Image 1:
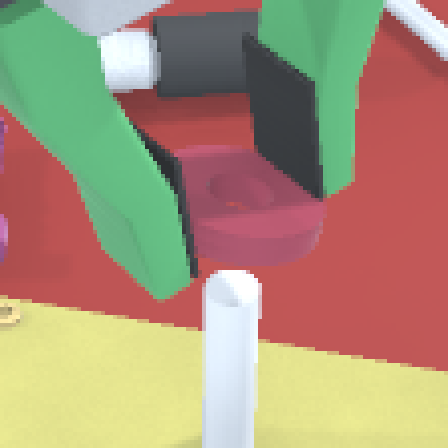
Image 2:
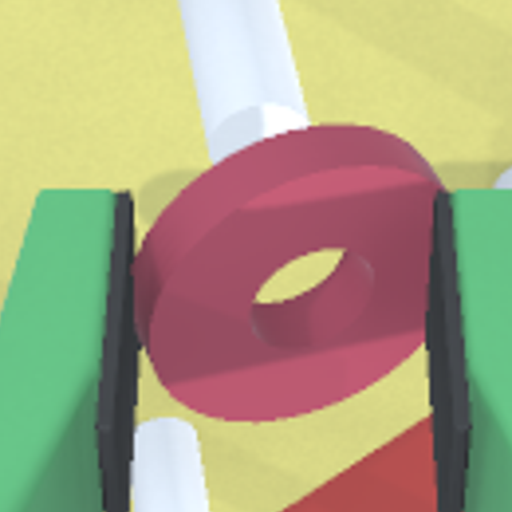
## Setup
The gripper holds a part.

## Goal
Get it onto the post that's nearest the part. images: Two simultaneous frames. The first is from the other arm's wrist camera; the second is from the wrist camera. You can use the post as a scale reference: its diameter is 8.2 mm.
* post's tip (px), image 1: (232, 287)
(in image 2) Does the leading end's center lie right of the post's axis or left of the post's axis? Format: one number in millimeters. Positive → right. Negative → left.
0
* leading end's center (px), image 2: (287, 254)
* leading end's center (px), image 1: (233, 219)
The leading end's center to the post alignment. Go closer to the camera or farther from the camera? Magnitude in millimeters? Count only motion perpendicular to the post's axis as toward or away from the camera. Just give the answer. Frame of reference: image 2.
0 mm
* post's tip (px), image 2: (260, 144)
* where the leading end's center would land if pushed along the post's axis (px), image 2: (261, 141)
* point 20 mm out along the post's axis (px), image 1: (235, 178)
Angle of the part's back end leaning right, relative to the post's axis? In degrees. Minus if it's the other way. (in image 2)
12
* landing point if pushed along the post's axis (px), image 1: (231, 286)
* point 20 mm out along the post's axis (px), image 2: (304, 332)
